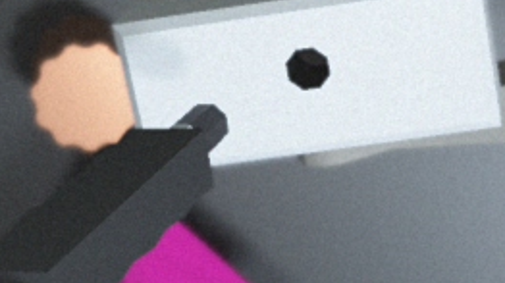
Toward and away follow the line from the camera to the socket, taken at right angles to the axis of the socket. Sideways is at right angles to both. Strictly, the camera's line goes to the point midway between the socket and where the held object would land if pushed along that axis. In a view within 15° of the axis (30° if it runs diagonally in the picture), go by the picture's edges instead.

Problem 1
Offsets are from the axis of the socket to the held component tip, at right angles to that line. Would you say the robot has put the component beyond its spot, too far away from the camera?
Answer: Yes
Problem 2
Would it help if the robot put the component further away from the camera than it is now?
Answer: No
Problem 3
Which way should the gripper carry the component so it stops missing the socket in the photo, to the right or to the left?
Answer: It should carry it to the right.
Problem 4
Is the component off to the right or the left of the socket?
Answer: It's off to the left.
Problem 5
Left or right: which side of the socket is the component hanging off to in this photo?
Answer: left
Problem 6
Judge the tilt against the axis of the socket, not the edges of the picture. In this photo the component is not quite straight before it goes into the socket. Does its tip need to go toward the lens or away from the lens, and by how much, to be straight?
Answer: Away from the lens, 10.0°
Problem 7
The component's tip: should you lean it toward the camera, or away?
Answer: away
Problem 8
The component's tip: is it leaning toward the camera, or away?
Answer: toward
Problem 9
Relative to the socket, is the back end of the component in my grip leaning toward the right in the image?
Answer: No
